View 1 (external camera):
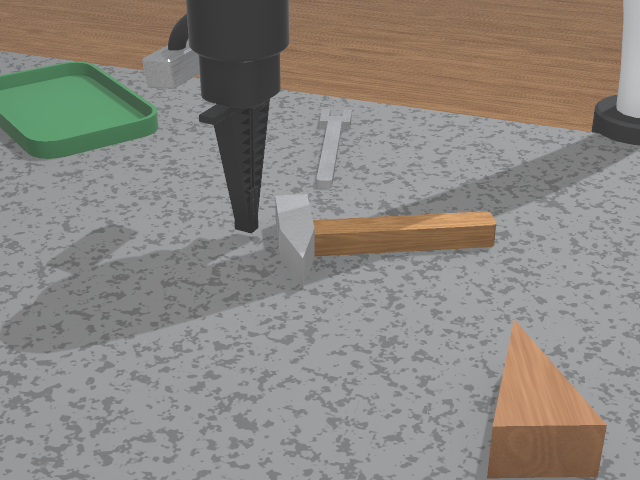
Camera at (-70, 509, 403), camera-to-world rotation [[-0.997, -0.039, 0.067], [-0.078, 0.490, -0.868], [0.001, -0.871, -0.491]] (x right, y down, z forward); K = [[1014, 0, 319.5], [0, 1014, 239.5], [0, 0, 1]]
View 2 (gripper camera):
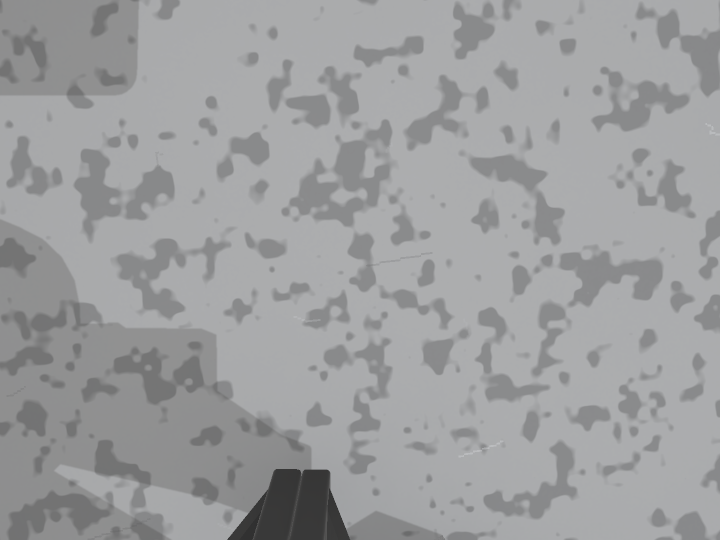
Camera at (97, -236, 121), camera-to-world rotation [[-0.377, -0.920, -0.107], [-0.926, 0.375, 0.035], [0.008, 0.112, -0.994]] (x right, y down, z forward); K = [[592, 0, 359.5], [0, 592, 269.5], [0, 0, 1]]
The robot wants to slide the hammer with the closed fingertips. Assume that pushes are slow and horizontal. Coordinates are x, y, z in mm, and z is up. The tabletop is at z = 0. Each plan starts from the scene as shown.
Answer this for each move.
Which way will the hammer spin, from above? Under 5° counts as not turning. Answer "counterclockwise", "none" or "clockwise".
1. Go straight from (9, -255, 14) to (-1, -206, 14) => none
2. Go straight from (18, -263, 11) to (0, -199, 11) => none
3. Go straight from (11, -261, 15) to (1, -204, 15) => none
